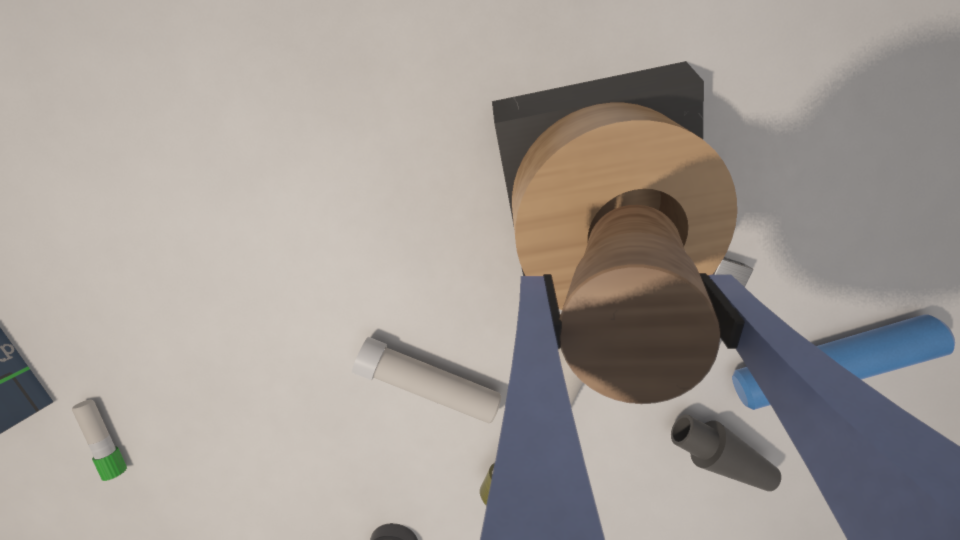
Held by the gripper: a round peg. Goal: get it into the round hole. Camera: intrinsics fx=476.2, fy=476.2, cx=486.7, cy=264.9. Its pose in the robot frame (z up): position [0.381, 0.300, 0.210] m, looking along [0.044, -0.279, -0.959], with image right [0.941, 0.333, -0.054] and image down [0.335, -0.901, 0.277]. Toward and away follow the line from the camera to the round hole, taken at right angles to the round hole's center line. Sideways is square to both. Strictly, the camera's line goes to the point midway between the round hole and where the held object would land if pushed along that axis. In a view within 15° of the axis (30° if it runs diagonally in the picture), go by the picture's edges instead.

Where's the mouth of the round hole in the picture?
(637, 236)
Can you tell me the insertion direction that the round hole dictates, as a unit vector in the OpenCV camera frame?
[0.01, -0.47, 0.88]
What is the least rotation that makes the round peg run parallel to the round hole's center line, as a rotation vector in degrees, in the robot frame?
[4, 17, 3]
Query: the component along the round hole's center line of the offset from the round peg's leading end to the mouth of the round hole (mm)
4.3
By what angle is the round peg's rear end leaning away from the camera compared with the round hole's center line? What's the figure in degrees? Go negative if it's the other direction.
-16
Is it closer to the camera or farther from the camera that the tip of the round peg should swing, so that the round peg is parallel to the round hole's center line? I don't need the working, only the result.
Closer
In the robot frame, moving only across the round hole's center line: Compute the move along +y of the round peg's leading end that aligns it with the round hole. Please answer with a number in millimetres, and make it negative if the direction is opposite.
2.8
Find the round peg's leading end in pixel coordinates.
(633, 247)
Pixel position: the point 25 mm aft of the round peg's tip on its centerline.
(633, 270)
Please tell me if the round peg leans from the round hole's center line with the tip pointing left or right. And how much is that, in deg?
7° right
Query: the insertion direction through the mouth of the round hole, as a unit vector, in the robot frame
[-0.11, 0.18, -0.98]
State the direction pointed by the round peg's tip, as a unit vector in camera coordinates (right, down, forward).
[0.27, -0.31, 0.91]
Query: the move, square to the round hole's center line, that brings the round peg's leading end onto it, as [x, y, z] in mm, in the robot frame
[1.4, 2.8, 0.4]
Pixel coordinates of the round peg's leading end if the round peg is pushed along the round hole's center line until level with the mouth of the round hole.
(630, 241)
